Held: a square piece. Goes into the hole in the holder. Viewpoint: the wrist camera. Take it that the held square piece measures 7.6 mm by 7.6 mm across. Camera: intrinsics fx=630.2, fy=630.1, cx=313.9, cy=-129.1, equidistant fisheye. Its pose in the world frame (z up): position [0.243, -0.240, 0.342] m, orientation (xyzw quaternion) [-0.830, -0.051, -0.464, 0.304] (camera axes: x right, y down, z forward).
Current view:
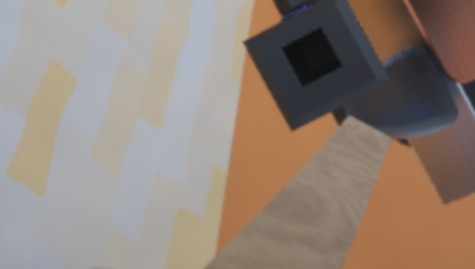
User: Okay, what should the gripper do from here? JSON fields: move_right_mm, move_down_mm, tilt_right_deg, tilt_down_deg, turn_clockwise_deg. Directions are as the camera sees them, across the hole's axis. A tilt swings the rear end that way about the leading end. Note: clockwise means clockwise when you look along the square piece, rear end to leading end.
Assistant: {"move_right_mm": -9.0, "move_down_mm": -12.7, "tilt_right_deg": 7, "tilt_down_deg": 2, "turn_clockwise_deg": 33}

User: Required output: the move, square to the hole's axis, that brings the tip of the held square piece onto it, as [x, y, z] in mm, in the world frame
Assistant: [-7.2, 13.5, -2.8]

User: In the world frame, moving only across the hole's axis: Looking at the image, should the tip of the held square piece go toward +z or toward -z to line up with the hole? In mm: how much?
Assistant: 2.8 mm -z

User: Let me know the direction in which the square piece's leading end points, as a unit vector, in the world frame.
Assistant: [0.90, 0.30, -0.33]

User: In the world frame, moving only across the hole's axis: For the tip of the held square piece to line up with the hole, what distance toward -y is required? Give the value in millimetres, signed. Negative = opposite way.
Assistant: -13.5
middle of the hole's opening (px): (311, 57)
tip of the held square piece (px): (359, 146)
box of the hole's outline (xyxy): [280, 27, 342, 87]
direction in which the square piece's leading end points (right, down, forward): [0.18, 0.23, 0.96]
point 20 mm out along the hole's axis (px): (303, 68)
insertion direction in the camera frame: [0.06, 0.20, 0.98]
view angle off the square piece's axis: 13°

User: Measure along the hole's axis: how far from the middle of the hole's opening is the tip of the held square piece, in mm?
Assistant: Can't tell exactly from nearly end-on: probably 19 to 32 mm. A look from the side would help.
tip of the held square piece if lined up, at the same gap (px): (302, 68)
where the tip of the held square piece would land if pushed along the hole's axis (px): (358, 122)
